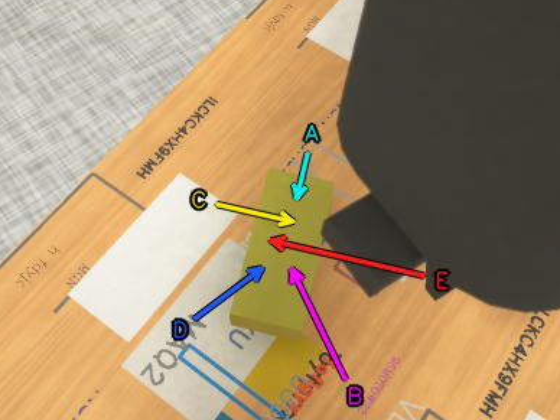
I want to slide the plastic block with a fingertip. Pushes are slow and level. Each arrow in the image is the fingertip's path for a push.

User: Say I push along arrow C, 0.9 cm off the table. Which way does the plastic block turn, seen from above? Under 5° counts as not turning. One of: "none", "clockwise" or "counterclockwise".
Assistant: clockwise
